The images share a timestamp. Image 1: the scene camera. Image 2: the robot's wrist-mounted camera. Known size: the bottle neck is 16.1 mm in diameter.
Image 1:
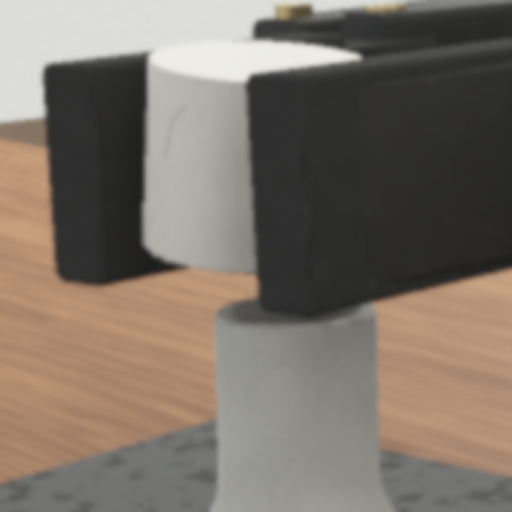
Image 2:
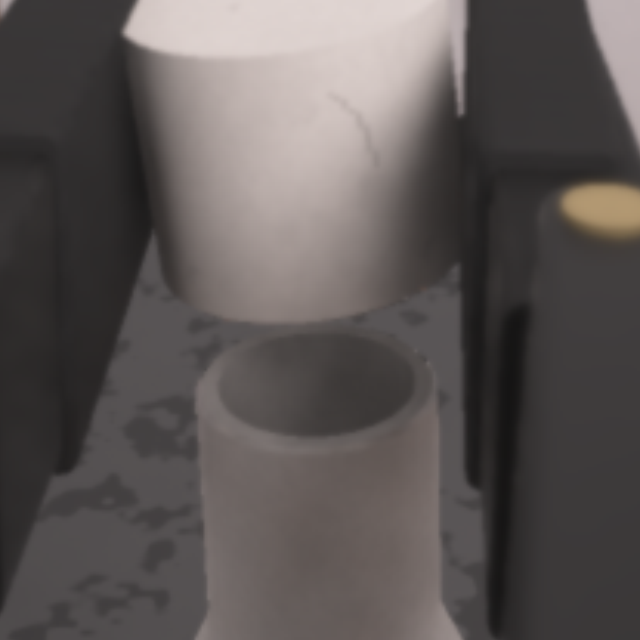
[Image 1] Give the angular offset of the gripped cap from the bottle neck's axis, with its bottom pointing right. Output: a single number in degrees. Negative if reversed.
-4
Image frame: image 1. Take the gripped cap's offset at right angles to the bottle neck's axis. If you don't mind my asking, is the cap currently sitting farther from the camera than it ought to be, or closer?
closer
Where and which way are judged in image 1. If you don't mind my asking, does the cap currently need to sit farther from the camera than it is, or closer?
farther
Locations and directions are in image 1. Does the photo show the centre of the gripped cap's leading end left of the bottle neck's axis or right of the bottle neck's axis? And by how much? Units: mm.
Left, 3.8 mm
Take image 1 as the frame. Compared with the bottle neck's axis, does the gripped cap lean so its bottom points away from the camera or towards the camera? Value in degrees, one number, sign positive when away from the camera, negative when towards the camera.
4
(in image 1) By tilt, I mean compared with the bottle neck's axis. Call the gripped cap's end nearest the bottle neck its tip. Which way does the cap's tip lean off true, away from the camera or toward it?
Away
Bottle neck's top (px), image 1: (295, 309)
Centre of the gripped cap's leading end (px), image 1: (254, 246)
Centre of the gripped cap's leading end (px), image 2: (317, 247)
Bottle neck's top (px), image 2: (316, 382)
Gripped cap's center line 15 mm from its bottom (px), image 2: (288, 42)
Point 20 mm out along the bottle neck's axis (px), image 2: (306, 103)
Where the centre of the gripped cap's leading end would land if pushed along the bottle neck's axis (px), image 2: (320, 342)
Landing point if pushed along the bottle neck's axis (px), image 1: (256, 318)
